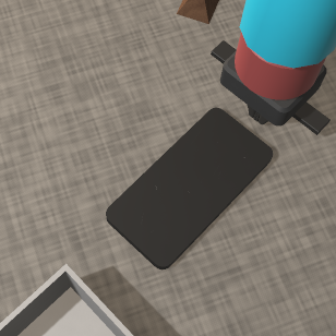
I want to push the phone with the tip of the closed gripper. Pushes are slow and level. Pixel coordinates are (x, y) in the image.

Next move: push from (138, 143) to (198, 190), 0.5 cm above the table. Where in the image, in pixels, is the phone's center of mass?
(190, 184)

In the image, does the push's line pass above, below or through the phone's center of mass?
Through it

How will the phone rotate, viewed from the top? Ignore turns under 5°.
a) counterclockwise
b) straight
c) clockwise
b
